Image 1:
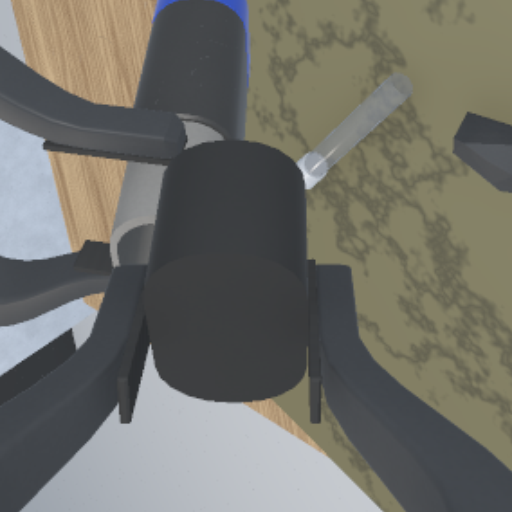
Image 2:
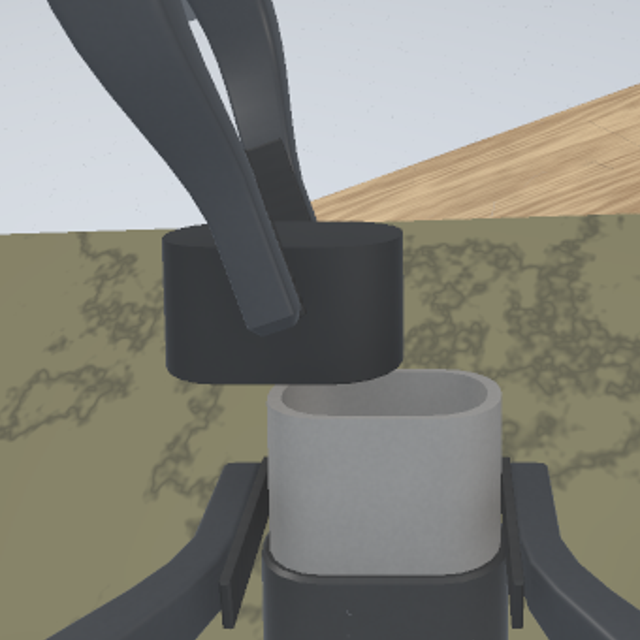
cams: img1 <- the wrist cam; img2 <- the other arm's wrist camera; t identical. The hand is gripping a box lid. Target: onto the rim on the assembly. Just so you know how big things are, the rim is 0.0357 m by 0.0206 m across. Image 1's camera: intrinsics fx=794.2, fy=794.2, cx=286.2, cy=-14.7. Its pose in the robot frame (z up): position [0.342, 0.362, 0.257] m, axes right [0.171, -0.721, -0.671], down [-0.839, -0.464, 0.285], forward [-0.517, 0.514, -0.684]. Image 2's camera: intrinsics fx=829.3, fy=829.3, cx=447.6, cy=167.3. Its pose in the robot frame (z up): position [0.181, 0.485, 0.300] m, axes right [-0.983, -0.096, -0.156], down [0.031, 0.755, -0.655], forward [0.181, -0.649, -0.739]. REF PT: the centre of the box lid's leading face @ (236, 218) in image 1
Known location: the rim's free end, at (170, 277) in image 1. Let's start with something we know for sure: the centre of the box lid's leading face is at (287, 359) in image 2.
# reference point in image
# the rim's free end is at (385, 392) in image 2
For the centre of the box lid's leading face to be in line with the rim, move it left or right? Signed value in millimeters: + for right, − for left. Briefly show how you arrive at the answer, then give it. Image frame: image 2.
Leading end at (287, 359), rim at (385, 392)
Gap along the axis ≈ 0.6 mm
Pushed straight on, it lands at (287, 363)
Its miss has a component of 96.9 px left
Scale that way ≈ 6.25 px/mm
Offset = 96.9 / 6.25 = 15.5 mm
Final answer: 15.5
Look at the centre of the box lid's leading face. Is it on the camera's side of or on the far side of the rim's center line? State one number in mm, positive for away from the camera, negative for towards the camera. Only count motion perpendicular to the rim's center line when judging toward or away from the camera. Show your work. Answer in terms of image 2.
Image 2: leading end at (287, 359), rim at (385, 392)
Image 1: leading end at (236, 218), rim at (170, 277)
Let g be the gap along the axis, d the offset away from image 2's camera, and s the offset to the right in image 2
s ≈ -15.5 mm
In image 2 it looks 5.7 mm out along the axis: 0.93 g + 0.36 d + 0.02 s = 5.7
In image 1 it looks 9.9 mm across the axis (right is positive): 0.95 d + 0.31 s = 9.9
Solving: g = 0.5 mm, d = 15.5 mm
Final answer: 15.5
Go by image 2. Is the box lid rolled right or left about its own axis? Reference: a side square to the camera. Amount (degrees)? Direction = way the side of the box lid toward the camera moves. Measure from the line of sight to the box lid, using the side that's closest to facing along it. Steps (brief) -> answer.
Across its leading end, its midline runs from (171, 359) to (403, 359)
Square to the camera, that would run from (166, 367) to (402, 352)
So it's rolled about 11° left
Final answer: Left, 11°
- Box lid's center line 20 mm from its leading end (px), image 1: (229, 323)
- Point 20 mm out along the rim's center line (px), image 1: (155, 381)
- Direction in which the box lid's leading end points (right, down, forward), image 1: [0.00, -0.57, 0.82]
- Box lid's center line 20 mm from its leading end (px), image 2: (285, 243)
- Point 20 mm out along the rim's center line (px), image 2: (384, 264)
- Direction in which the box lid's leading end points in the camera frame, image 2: [0.00, 0.99, 0.10]
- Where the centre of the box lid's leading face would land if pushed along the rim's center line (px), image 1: (236, 216)
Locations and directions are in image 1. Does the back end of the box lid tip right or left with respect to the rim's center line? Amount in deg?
0°
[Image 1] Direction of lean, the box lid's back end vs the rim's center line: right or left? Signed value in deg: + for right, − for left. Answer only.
0
